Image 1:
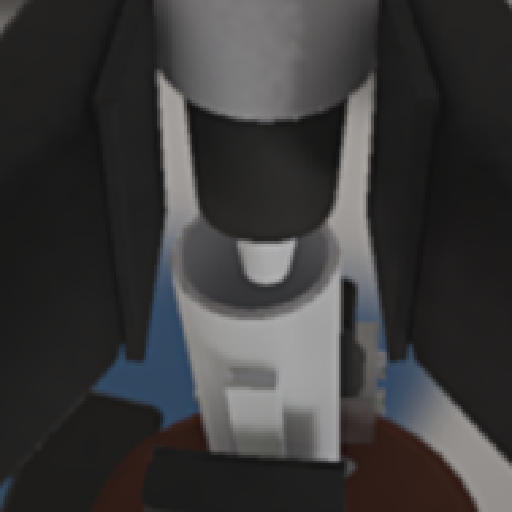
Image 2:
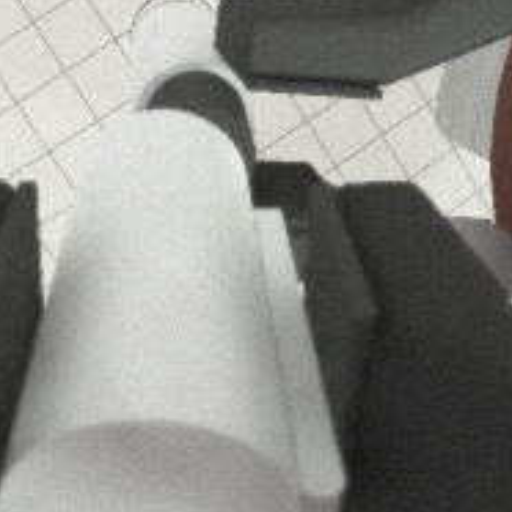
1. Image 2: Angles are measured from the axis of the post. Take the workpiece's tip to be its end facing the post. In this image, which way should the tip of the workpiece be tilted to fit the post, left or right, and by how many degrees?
Left, 3 degrees

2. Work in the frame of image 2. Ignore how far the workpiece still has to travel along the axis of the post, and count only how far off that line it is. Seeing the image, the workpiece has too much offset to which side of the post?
The left

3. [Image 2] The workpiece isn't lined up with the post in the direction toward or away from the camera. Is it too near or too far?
Too near

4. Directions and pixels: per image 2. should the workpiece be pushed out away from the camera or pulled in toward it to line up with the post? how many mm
pushed out away from the camera, 2.7 mm

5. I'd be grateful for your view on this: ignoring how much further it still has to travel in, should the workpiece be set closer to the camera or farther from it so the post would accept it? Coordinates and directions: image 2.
farther

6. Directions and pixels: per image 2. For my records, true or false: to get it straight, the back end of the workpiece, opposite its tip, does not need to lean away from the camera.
True

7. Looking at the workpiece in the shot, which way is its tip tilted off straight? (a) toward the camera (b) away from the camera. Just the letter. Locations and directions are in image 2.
a

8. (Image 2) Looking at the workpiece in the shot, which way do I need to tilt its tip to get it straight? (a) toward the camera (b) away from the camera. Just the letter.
b
